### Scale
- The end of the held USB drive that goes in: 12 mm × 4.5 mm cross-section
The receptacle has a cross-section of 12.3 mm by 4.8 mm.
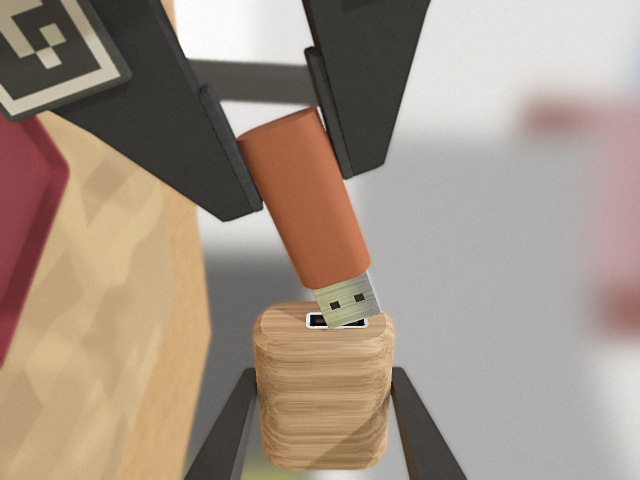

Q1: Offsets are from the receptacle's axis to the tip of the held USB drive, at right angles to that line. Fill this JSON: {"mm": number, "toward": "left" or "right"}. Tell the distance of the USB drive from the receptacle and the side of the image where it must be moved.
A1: {"mm": 3.9, "toward": "left"}
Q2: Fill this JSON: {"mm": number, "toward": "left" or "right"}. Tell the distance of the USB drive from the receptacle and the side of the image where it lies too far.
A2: {"mm": 3.9, "toward": "right"}
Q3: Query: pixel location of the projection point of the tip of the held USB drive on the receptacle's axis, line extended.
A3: (336, 307)
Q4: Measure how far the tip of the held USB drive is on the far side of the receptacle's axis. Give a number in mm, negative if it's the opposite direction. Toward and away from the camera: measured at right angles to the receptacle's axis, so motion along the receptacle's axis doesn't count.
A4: -3.1
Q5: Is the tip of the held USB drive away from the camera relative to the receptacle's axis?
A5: no
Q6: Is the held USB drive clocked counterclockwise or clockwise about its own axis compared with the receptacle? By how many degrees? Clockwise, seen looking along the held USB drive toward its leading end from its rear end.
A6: counterclockwise, 1°
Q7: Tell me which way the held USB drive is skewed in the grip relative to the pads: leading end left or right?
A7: right
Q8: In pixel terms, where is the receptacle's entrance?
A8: (336, 320)
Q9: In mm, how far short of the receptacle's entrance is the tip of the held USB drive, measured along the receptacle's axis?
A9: 3.3 mm
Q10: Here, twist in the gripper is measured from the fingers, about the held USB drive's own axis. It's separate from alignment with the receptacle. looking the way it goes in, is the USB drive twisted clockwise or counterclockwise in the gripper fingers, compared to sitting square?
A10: clockwise
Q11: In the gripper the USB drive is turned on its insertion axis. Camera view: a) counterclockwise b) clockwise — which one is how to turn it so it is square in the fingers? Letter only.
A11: a
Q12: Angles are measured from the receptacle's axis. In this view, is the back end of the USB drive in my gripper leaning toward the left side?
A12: Yes
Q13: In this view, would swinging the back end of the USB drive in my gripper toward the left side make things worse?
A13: Yes
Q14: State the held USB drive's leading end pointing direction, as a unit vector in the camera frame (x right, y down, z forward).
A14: [0.34, 0.83, 0.43]
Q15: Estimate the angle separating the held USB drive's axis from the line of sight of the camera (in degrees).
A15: 53°
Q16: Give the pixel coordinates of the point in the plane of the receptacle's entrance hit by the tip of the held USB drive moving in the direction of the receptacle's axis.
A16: (354, 328)
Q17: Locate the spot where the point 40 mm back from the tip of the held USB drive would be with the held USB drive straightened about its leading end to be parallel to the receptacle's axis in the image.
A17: (359, 125)
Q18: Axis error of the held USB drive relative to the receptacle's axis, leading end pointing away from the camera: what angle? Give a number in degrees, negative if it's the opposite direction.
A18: 7
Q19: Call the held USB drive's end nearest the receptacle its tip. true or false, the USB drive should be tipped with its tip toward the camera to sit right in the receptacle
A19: true
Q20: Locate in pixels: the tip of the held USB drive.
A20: (354, 315)
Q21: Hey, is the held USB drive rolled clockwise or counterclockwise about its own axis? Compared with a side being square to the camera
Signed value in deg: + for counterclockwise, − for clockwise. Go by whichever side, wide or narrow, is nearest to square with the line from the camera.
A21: -8
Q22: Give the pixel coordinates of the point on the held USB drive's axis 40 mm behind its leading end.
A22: (284, 142)
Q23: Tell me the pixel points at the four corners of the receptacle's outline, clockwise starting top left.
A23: (310, 314), (362, 314), (365, 326), (309, 326)
